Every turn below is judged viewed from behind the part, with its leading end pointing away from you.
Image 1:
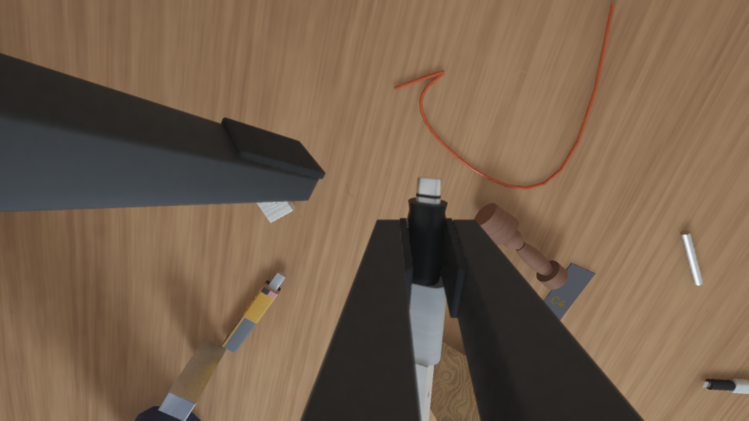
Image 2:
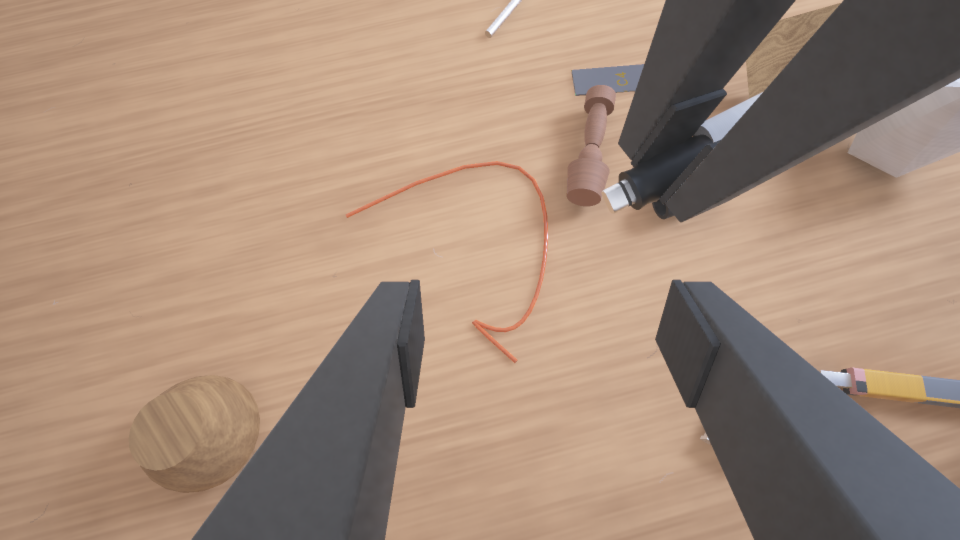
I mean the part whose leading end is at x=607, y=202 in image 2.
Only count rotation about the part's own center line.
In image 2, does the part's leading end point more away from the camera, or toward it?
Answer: toward
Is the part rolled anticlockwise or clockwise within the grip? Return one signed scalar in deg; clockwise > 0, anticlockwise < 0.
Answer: -23
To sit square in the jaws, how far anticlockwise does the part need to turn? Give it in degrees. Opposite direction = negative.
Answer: -23
